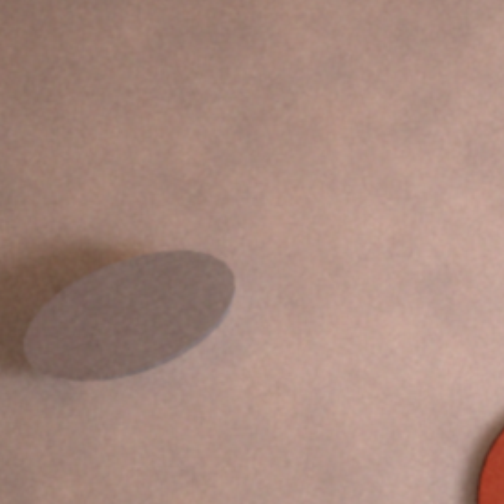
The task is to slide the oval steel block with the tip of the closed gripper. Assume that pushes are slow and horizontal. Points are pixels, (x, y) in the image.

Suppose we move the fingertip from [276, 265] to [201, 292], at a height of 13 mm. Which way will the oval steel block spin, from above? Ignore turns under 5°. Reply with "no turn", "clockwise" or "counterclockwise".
no turn
